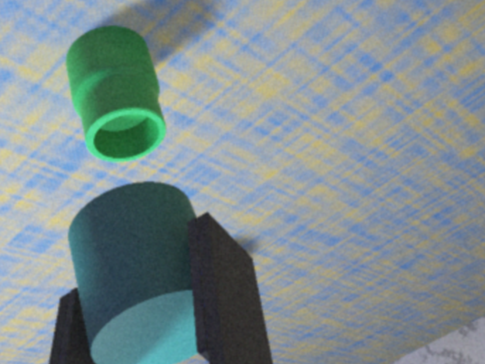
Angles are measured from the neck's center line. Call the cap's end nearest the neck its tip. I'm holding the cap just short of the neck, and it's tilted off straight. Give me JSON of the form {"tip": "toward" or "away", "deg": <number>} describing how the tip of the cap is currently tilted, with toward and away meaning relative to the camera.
{"tip": "away", "deg": 5}

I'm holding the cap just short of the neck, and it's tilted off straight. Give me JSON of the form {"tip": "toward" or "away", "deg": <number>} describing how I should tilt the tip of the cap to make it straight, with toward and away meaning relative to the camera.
{"tip": "toward", "deg": 5}

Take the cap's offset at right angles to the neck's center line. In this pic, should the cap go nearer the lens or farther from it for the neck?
Farther

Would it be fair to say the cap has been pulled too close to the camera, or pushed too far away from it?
pulled

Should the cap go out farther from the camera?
Yes

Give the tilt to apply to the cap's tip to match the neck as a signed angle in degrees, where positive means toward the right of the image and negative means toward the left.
+4°

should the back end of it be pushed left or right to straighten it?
left

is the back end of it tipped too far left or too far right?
right

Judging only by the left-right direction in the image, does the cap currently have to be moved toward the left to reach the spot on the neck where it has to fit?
No

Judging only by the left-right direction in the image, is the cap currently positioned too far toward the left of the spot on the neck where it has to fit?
Yes

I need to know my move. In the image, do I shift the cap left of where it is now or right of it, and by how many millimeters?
Right of it, 4 mm
